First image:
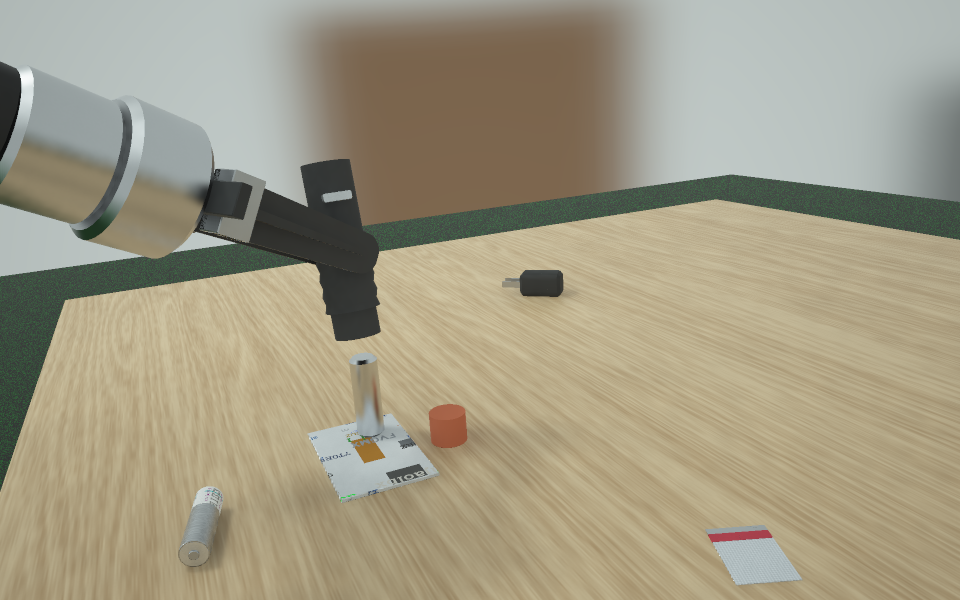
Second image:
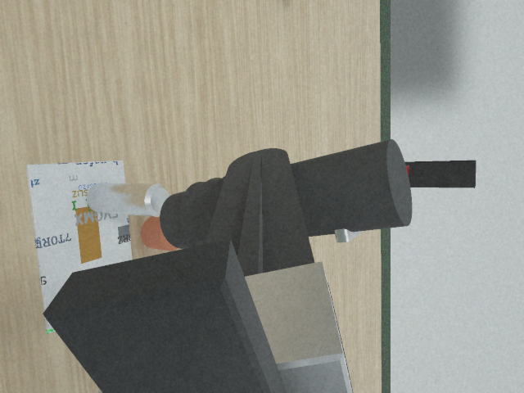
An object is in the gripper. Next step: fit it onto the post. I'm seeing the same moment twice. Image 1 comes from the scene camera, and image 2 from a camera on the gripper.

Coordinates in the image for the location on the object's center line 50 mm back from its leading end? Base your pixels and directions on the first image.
[342, 252]
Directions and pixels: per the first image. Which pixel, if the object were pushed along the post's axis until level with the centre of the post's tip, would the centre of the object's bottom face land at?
[361, 362]
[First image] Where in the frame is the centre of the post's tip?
[362, 356]
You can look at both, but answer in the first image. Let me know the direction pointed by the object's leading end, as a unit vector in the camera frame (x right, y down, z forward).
[0.17, 0.98, 0.13]
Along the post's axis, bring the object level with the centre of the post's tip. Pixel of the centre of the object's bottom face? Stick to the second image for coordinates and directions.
[157, 218]
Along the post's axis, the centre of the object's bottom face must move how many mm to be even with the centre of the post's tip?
16.8 mm
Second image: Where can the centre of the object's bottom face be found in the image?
[181, 220]
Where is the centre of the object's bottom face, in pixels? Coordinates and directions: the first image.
[358, 335]
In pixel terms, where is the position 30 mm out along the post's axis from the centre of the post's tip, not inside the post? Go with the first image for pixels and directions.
[357, 309]
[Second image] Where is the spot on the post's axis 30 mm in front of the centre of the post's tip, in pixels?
[206, 202]
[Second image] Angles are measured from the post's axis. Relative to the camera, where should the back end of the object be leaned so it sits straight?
Away from the camera
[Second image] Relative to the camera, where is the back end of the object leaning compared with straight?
Toward the camera
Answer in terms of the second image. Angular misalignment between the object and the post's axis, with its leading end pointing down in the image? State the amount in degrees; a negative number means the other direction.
+10
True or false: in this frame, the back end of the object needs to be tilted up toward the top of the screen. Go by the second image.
False
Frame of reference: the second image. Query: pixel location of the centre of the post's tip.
[160, 200]
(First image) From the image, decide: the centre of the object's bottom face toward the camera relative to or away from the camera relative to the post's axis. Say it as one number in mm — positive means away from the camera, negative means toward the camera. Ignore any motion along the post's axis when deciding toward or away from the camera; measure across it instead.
-9.4
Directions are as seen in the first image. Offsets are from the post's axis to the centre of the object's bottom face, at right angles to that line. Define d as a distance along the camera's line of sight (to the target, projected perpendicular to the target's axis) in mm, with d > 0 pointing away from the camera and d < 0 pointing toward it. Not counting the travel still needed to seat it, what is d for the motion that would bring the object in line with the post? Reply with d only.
9.4
